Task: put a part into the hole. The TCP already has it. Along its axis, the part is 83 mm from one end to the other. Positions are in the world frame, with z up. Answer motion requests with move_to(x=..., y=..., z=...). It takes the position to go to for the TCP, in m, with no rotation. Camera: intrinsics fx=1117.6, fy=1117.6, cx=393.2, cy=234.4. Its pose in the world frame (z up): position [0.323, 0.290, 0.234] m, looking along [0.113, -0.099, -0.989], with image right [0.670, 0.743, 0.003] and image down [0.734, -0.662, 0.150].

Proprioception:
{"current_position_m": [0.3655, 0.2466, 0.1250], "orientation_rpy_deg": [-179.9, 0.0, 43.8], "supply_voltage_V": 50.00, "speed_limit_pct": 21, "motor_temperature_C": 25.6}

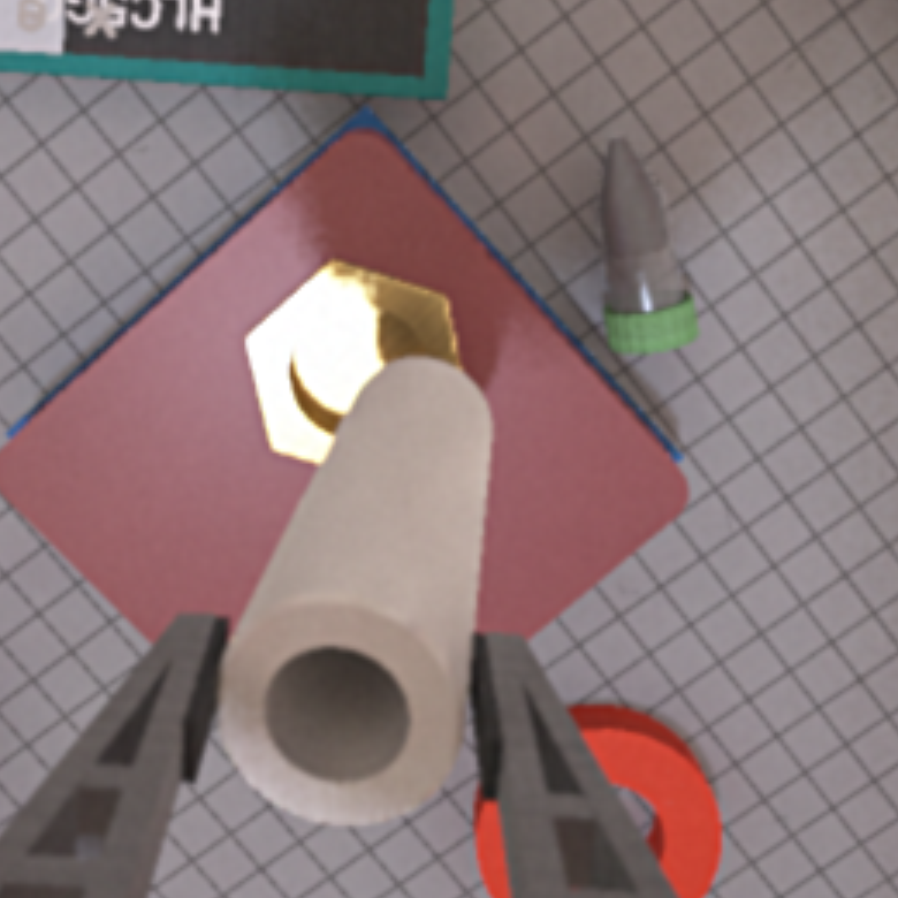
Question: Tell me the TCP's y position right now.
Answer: 0.2466
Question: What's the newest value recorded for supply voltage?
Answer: 50.00 V
